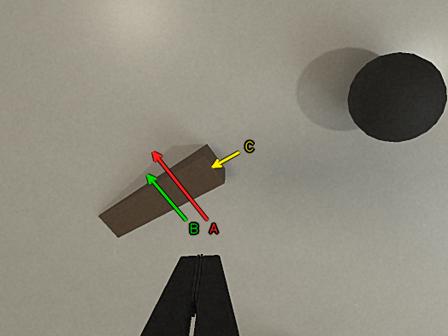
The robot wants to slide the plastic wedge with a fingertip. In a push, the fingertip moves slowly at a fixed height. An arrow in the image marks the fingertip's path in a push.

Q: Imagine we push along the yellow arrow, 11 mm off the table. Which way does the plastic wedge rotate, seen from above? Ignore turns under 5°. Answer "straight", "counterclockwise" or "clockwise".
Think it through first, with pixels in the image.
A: The push goes from [238, 152] to [213, 166].
In the image, it goes mostly left.
The center of mass is at [174, 187].
The push's line passes through the center of mass.
Pushing left, through the center of mass, slides it with almost no turn.
Answer: straight
